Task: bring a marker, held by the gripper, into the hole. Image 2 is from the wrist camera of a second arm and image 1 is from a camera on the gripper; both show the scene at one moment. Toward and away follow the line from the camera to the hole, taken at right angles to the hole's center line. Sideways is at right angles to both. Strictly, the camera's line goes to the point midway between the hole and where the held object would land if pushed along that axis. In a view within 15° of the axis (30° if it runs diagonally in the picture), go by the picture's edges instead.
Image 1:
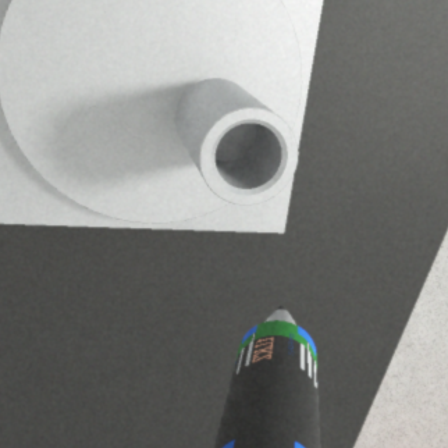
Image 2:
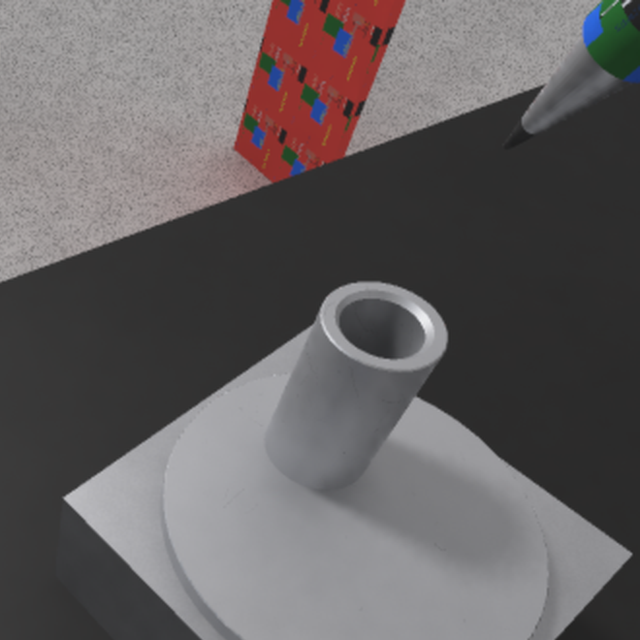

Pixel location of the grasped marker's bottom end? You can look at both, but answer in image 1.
x=282, y=308
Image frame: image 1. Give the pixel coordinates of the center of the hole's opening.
x=250, y=158
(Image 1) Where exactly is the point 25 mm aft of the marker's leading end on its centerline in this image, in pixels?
x=278, y=344
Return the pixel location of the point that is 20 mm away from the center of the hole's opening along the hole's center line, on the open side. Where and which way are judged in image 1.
x=267, y=178
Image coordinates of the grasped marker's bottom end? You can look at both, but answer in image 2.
x=506, y=146
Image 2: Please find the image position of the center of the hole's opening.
x=384, y=323
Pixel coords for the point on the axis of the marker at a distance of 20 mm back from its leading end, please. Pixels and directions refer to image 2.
x=575, y=86
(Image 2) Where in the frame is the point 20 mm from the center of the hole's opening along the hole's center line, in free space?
x=418, y=261
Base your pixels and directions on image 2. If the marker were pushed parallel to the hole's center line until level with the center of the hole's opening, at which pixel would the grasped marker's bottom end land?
x=443, y=254
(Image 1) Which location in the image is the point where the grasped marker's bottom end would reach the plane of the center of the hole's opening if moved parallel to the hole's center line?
x=253, y=260
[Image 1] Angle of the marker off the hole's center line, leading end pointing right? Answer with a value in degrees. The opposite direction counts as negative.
+18.4
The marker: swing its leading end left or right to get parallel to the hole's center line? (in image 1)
left
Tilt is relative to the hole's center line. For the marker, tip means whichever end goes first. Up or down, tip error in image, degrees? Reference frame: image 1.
Down 10.3°
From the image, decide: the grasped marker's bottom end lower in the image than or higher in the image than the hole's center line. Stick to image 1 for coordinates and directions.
lower
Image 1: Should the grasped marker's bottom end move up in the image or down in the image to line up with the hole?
up
